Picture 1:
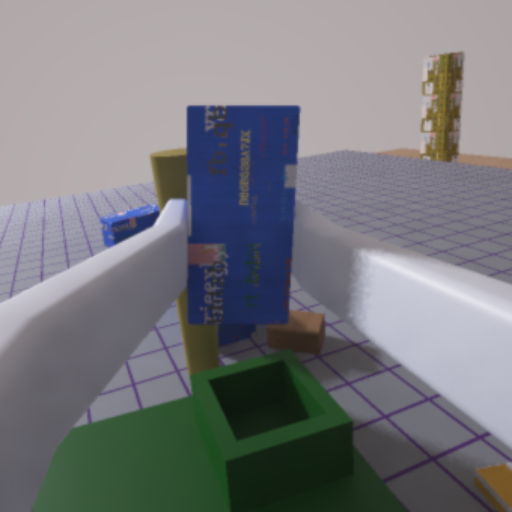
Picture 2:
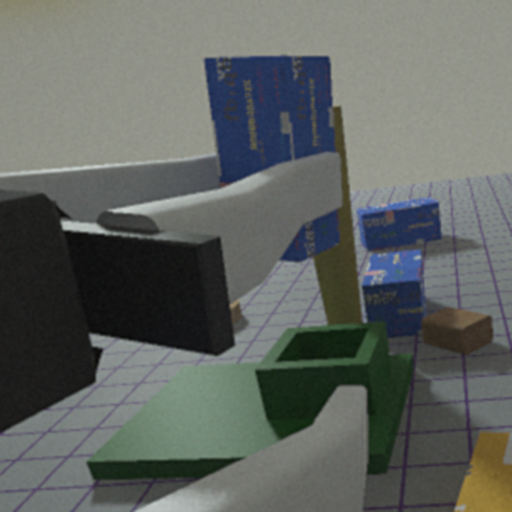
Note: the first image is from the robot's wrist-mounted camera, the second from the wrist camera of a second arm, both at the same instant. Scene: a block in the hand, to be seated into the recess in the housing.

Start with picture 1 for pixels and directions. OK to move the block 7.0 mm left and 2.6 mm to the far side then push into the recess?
Not yet. That move goes the wrong way. Tilt the block's top 6 degrees left and 2 degrees to the near side, pivoting on its bottom. Turn it 15 degrees counterclockwise, as seen from its top. Shift the block 7.0 mm right and 2.6 mm to the far side. Then guide it straight in.
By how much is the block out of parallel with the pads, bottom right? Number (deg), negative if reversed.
0
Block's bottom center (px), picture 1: (233, 303)
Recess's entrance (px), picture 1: (262, 395)
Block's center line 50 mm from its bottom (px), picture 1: (237, 140)
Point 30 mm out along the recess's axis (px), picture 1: (256, 315)
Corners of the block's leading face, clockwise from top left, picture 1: (190, 285), (269, 285), (286, 324), (189, 324)
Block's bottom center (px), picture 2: (286, 249)
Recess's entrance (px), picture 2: (323, 344)
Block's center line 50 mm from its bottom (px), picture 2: (271, 91)
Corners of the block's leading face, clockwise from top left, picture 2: (231, 255), (274, 237), (338, 243), (300, 262)
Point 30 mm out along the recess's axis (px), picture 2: (309, 265)
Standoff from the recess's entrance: 36.4 mm
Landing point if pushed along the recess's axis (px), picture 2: (304, 345)
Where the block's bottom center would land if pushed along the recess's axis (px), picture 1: (242, 401)
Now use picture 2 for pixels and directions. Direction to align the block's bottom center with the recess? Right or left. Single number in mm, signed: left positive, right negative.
-7.1
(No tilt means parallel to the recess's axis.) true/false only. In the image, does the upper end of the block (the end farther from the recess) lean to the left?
false
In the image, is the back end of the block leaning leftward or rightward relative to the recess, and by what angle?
Rightward, 6°
